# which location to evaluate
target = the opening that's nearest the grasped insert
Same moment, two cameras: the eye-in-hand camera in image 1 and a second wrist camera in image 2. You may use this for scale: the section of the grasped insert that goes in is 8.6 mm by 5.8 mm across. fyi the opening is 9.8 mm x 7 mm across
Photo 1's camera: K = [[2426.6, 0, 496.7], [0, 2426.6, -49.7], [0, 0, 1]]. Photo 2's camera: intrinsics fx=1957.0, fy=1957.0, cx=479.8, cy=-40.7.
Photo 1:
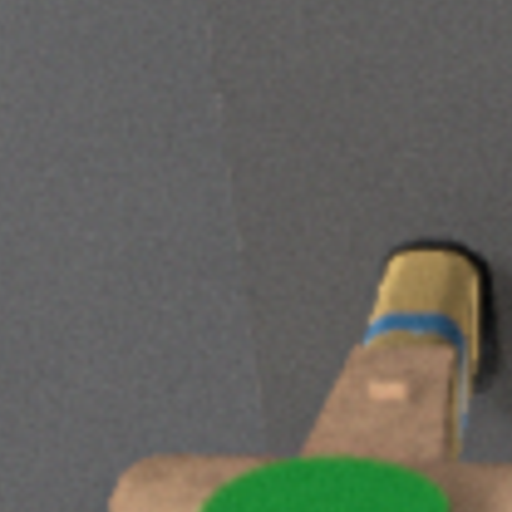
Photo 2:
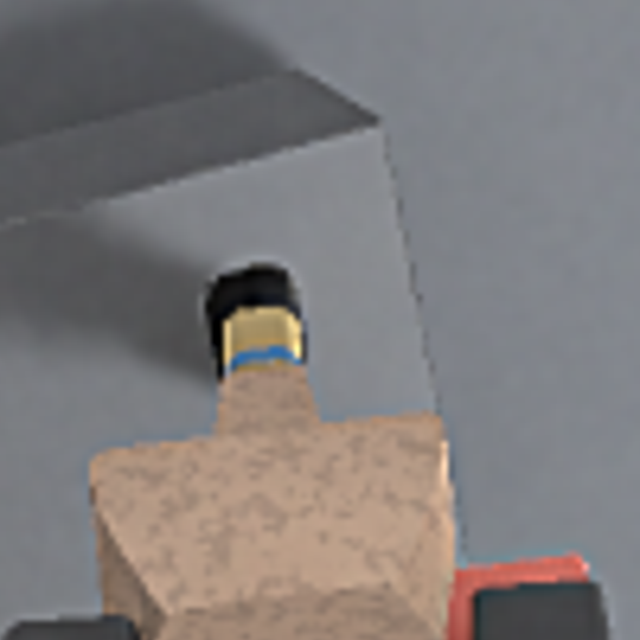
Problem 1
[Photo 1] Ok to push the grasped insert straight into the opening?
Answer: No. Tilt the grasped insert's rear end 13° left, pivoting on its tip. Roll it 7° counterclockwise, as seen from its rear end. Move the grasped insert 1.6 mm down in the image. Then push it straight in.
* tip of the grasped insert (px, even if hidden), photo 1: (434, 301)
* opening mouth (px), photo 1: (442, 317)
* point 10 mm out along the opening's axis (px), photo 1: (392, 380)
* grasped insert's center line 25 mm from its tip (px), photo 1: (392, 481)
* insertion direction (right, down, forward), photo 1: [0.28, -0.23, 0.93]
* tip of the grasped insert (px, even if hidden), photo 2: (261, 351)
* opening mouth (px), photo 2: (254, 328)
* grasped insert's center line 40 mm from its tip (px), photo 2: (280, 570)
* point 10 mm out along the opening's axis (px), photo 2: (287, 366)
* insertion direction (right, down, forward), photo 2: [-0.35, -0.11, 0.93]
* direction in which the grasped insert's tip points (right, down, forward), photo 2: [-0.14, -0.13, 0.98]
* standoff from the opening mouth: 1.1 mm
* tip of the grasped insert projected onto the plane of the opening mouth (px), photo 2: (258, 347)
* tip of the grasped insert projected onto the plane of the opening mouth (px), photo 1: (440, 294)
